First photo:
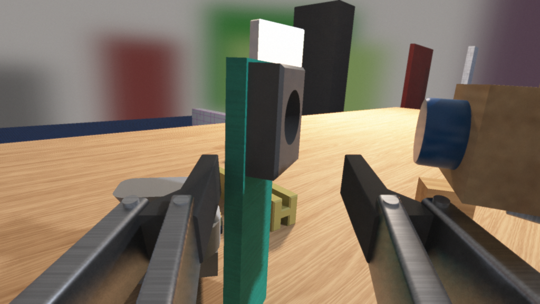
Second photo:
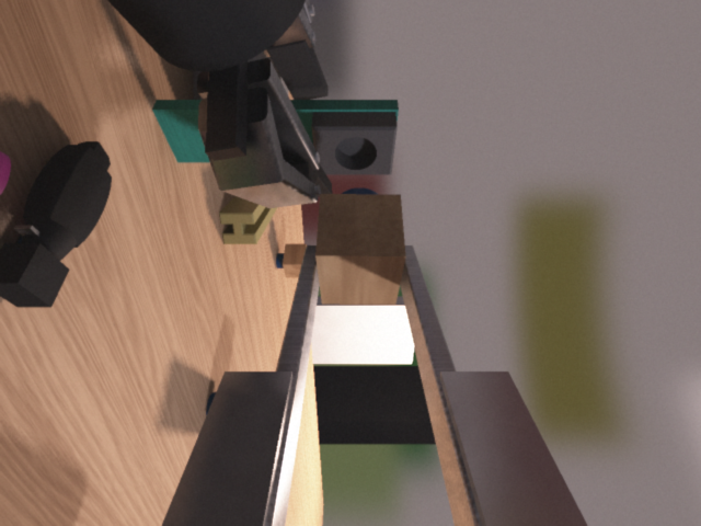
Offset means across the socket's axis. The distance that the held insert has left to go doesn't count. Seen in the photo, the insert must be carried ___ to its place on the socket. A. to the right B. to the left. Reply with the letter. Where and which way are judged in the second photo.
B

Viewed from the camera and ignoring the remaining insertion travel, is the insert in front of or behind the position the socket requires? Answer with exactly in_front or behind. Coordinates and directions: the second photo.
in_front
